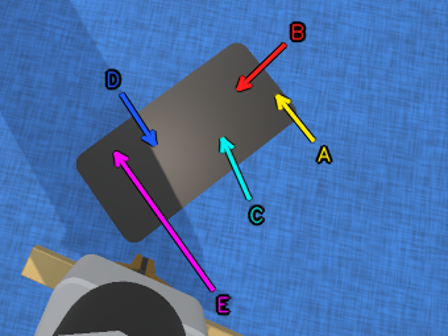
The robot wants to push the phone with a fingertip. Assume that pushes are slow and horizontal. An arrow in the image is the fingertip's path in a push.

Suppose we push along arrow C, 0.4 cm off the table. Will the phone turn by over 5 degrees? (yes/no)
yes
